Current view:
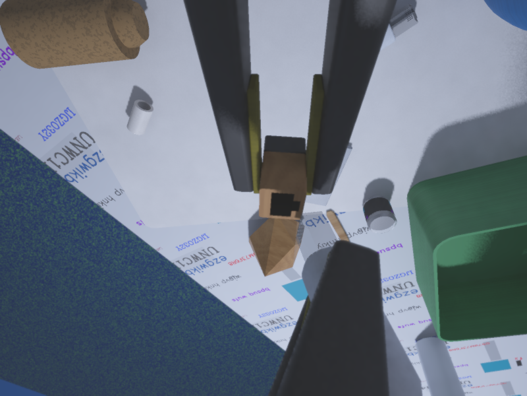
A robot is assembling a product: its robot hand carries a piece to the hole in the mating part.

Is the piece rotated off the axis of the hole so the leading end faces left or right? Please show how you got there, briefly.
Leading end at (308, 224)
10 mm back along its center line: (319, 249)
If it were straight, that would be at (308, 252)
The difference has a component of 10.3 px right
At about 3.43 px/mm, that's 10.3 / 3.43 = 3.0 mm
Its rear end leans asin(3.0 / 10) = 17° that way, so its leading end points left
Answer: Left

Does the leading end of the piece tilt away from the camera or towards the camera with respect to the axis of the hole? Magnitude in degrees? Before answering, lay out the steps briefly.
Leading end at (308, 224)
10 mm back along its center line: (319, 249)
If it were straight, that would be at (308, 252)
The difference has a component of 2.0 px towards the camera
At about 1.67 px/mm, that's 2.0 / 1.67 = 1.2 mm
Its rear end leans asin(1.2 / 10) = 7° that way, so its leading end points away from the camera
Answer: Away, 7°

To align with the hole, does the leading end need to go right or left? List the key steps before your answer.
Leading end at (308, 224), hole at (281, 205)
Gap along the axis ≈ 3.6 mm
Pushed straight in, it lands at (307, 215)
Its miss has a component of 26.5 px right
Scale that way ≈ 3.16 px/mm
Offset = 26.5 / 3.16 = 8.4 mm
Answer: Left

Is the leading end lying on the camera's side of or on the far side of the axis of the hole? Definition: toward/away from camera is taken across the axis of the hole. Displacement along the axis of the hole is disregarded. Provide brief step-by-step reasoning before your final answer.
Leading end at (308, 224), hole at (281, 205)
Gap along the axis ≈ 3.6 mm
Pushed straight in, it lands at (307, 215)
Its miss has a component of 9.9 px away from the camera
Scale that way ≈ 1.87 px/mm
Offset = 9.9 / 1.87 = 5.3 mm
Answer: Far side
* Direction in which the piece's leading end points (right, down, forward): [-0.22, -0.67, 0.71]
